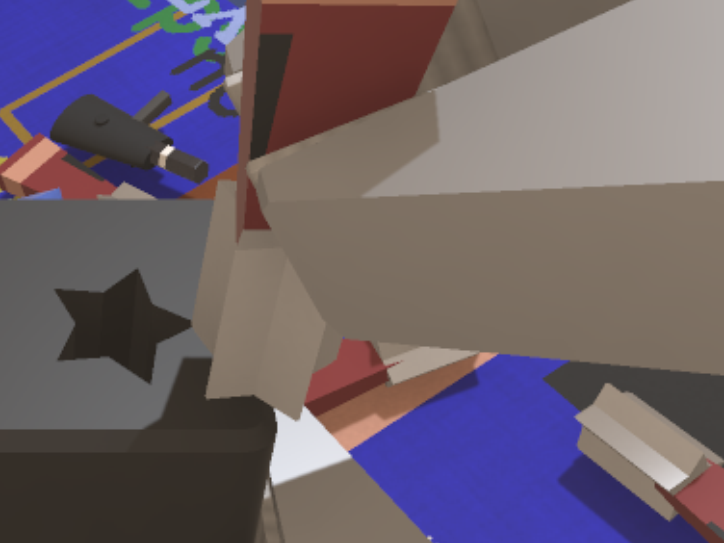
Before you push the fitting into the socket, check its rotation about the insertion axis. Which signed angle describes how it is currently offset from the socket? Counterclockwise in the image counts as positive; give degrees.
+2°
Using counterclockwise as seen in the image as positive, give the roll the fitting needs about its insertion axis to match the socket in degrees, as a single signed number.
-2
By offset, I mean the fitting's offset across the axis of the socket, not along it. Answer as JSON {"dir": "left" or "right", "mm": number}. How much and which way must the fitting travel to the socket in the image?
{"dir": "left", "mm": 10.1}
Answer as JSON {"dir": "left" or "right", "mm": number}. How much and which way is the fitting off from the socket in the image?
{"dir": "right", "mm": 10.1}
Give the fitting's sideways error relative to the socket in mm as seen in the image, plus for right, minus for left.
+10.1 mm
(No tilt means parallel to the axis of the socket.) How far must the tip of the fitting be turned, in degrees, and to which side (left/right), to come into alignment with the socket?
2 degrees, right
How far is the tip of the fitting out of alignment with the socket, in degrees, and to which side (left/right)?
2 degrees, left
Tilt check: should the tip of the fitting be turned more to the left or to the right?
right
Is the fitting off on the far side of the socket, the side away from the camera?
No
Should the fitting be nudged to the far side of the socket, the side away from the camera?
Yes
